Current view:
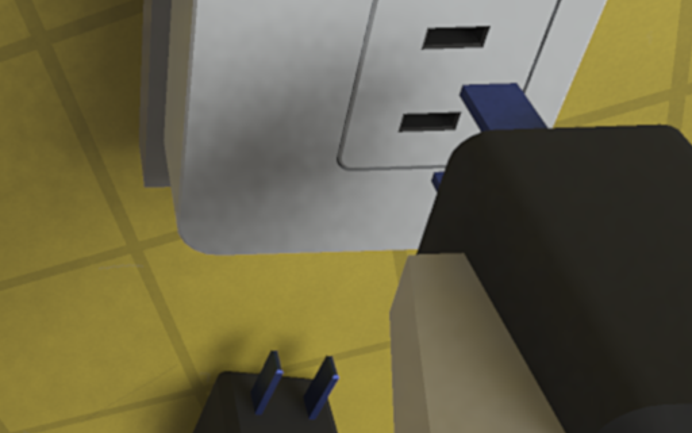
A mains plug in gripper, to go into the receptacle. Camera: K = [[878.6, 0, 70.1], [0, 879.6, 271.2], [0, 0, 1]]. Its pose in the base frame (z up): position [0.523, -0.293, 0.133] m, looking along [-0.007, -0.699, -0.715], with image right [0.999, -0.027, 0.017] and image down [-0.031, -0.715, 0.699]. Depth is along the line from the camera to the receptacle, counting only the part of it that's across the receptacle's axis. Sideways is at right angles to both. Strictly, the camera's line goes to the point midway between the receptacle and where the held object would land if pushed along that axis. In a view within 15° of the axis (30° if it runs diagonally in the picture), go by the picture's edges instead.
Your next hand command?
It's lined up and straight, so slide it straight in.
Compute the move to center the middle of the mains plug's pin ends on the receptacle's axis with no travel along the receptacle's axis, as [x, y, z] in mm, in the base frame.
[0.1, 0.1, 0.0]
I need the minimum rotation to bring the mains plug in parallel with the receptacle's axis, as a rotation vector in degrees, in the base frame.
[0, 0, 0]
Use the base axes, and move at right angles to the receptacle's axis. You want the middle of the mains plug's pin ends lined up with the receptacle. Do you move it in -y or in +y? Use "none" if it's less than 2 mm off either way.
none
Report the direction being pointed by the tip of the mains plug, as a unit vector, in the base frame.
[0.00, 0.00, -1.00]
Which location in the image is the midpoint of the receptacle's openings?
(442, 81)
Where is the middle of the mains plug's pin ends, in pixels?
(470, 132)
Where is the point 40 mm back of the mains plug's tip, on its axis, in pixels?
(624, 395)
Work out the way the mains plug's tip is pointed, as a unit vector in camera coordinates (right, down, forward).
[-0.02, -0.70, 0.72]
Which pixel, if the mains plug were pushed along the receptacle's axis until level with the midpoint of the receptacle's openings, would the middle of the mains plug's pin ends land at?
(441, 82)
